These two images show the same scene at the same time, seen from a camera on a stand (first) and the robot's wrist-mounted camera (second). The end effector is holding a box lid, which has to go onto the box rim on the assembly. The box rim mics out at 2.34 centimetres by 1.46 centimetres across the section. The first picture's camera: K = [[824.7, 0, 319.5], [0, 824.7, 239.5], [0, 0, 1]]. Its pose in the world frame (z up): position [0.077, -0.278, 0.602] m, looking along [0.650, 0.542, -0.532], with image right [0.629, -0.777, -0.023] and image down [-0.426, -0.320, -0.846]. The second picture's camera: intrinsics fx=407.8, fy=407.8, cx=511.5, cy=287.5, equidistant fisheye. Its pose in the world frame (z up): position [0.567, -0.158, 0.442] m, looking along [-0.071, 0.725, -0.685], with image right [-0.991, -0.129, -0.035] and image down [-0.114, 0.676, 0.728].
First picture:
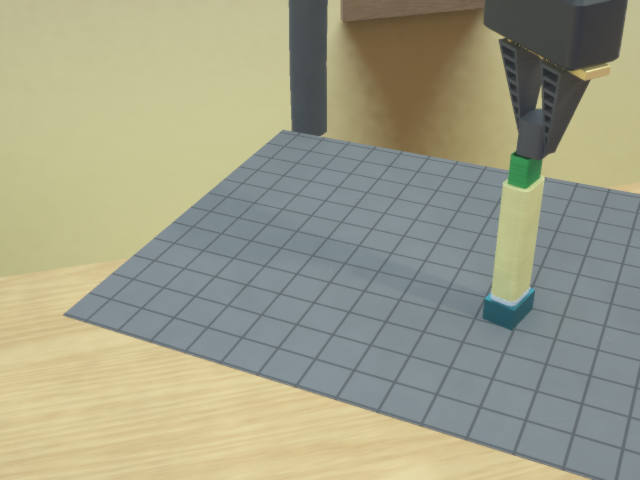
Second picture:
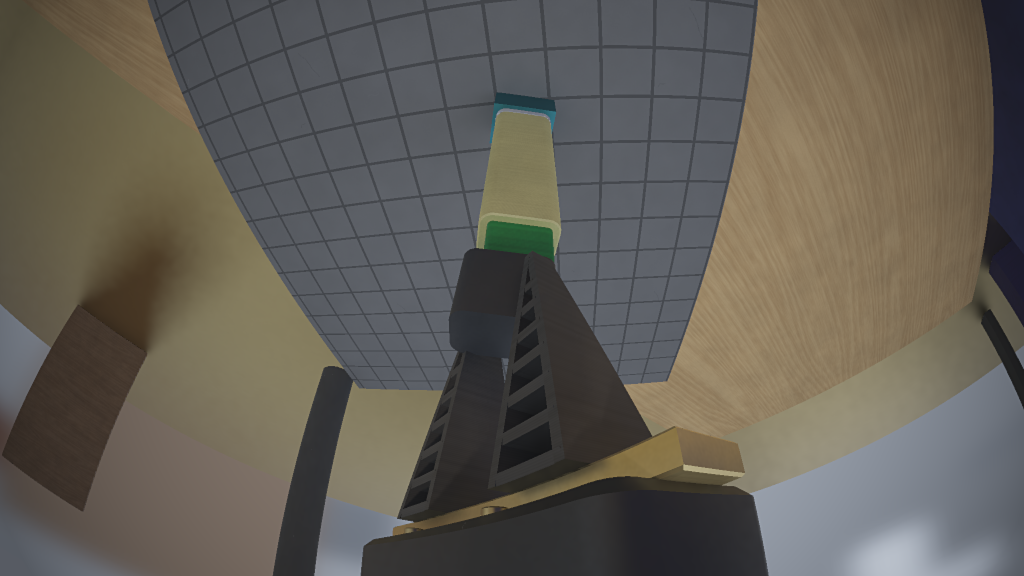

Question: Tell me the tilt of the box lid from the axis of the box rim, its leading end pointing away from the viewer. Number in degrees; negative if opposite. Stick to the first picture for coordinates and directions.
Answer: -2
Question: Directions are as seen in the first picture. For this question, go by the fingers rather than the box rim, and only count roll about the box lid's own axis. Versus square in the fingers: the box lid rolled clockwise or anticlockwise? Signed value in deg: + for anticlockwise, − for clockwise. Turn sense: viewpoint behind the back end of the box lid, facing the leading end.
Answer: 29
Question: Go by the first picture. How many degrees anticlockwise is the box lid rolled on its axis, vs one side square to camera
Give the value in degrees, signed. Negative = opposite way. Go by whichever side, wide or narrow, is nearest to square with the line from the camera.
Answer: -21
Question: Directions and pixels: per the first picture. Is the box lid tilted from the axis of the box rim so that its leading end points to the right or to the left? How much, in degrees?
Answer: 1° left
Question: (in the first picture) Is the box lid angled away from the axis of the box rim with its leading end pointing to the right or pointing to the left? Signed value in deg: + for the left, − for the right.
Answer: 1
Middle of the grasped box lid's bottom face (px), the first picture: (535, 150)
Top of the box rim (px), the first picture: (527, 151)
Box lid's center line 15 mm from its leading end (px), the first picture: (538, 130)
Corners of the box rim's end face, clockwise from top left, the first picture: (509, 155), (525, 143), (545, 148), (529, 160)
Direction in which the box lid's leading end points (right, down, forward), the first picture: [-0.01, 0.86, 0.50]
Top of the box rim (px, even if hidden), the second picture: (516, 283)
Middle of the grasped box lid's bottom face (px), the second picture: (508, 274)
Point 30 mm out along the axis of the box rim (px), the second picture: (513, 362)
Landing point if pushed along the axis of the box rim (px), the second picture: (508, 272)
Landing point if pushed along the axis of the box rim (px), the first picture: (535, 151)
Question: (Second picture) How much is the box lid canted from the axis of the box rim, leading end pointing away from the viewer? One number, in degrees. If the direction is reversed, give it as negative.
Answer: 0
